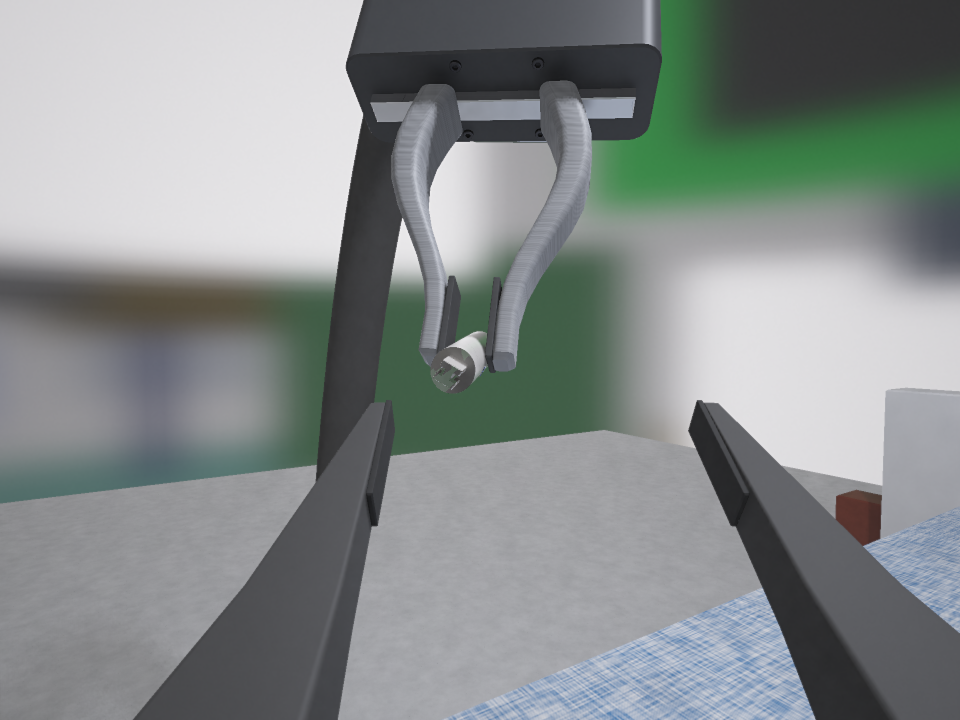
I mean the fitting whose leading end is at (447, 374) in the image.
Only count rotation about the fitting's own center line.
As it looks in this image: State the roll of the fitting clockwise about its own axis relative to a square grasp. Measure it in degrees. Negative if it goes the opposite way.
28.0
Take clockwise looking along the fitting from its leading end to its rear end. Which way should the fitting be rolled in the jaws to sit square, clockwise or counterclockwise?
counterclockwise
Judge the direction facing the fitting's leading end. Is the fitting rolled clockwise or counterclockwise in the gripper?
clockwise
